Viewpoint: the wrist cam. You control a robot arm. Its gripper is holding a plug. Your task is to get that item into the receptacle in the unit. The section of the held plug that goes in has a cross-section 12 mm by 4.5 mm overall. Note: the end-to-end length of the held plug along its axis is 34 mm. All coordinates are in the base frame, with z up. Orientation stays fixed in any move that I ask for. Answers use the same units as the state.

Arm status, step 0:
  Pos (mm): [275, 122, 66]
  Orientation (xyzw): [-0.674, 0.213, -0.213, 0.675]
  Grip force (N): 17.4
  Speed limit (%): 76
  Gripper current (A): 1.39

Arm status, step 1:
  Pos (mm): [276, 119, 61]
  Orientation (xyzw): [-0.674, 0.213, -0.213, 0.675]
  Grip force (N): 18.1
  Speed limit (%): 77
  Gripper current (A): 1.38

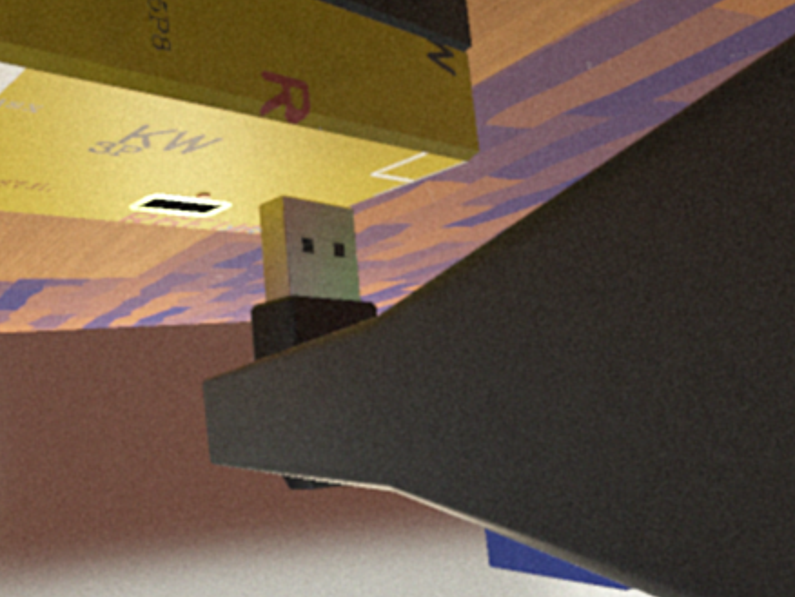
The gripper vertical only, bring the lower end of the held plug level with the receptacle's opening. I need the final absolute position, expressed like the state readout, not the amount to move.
[276, 119, 54]

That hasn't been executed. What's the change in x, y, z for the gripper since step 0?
[1, -3, -5]

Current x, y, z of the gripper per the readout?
[276, 119, 61]

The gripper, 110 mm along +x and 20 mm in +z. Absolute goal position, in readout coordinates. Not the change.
[386, 119, 81]
